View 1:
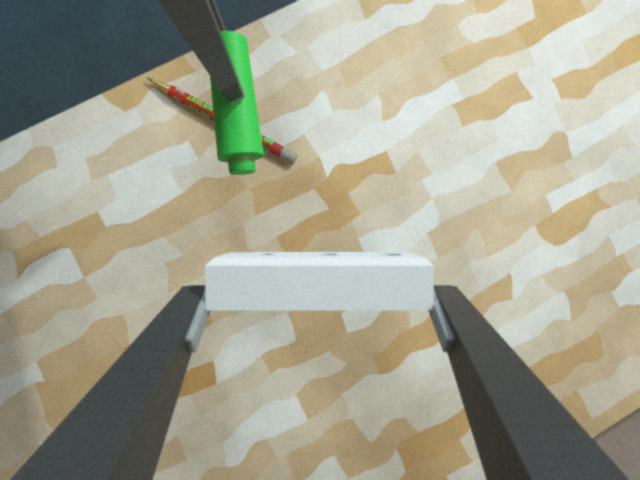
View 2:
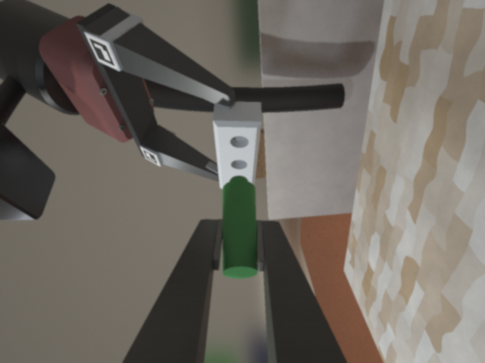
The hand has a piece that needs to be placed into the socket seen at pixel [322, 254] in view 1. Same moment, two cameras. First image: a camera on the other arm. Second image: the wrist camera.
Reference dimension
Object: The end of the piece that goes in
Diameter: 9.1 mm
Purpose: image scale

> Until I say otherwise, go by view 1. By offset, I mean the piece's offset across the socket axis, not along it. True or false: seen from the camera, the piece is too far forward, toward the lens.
False
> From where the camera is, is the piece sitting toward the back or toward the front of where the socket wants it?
back
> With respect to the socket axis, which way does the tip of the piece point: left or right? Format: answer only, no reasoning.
right
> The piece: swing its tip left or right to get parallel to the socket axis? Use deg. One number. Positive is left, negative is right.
6.4
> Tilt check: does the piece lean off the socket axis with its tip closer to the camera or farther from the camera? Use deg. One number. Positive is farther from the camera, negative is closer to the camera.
-2.7
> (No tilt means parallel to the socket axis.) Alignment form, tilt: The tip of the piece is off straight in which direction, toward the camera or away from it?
The tip is off straight by 2.7° toward the camera.
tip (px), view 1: (242, 172)
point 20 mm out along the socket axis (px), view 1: (322, 195)
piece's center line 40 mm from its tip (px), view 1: (228, 54)
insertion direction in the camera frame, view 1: [0.00, 1.00, 0.05]
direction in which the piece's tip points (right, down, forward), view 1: [0.12, 0.99, 0.01]
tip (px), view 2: (238, 181)
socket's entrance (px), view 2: (239, 164)
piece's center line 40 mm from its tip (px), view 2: (240, 262)
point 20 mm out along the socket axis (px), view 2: (238, 193)
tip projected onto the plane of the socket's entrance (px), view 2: (240, 136)
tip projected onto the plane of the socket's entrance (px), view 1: (243, 254)
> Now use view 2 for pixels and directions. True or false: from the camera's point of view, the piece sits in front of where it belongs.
True
